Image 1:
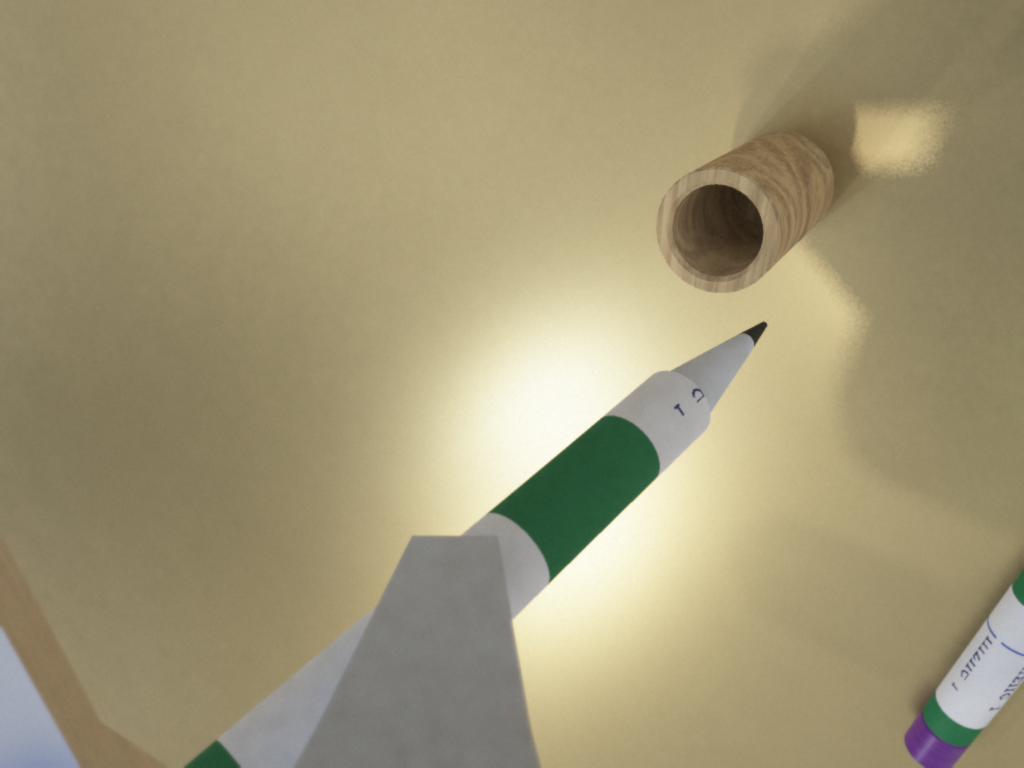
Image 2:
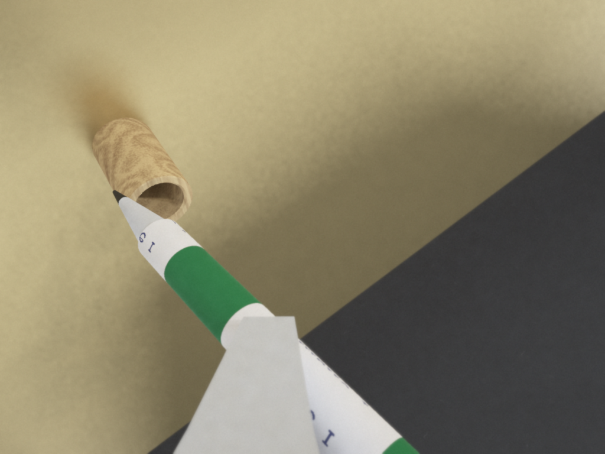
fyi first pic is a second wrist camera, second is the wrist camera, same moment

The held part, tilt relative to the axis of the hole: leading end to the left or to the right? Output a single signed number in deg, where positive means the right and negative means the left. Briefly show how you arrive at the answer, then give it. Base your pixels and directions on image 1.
Leading end at [764, 324]
50 mm back along its center line: [608, 465]
If it were straight, that would be at [654, 447]
The difference has a component of 48.2 px to the left
At about 6.46 px/mm, that's 48.2 / 6.46 = 7.5 mm
Its back end leans asin(7.5 / 50) = 9° that way, so its leading end points to the right
=> 9

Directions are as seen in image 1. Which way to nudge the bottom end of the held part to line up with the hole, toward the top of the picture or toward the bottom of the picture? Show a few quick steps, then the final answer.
Leading end at [764, 324], hole at [714, 232]
Gap along the axis ≈ 1.8 mm
Pushed straight in, it lands at [767, 321]
Its miss has a component of 75.9 px toward the bottom of the picture
Scale that way ≈ 4.93 px/mm
Offset = 75.9 / 4.93 = 15.4 mm
=> Up

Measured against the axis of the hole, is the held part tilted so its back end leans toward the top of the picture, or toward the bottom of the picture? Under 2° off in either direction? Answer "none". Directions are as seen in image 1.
Down

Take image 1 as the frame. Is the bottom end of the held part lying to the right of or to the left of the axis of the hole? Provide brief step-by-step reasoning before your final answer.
Leading end at [764, 324], hole at [714, 232]
Gap along the axis ≈ 1.8 mm
Pushed straight in, it lands at [767, 321]
Its miss has a component of 65.6 px to the right
Scale that way ≈ 5.18 px/mm
Offset = 65.6 / 5.18 = 12.7 mm
=> Right

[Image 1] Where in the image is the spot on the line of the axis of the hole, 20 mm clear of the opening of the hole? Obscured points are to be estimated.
[672, 263]

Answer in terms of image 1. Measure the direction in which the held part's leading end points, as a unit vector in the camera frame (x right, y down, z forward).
[0.67, -0.48, 0.57]

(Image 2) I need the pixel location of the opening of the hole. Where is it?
[161, 204]

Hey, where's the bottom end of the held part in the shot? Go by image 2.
[114, 191]

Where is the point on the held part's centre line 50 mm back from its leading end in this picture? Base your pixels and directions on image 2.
[195, 275]

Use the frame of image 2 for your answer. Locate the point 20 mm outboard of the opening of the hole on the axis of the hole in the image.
[183, 240]

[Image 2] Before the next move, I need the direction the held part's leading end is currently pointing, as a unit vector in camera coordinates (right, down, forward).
[-0.67, -0.48, 0.57]

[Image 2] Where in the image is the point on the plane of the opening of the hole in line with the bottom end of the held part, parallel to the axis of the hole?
[112, 188]
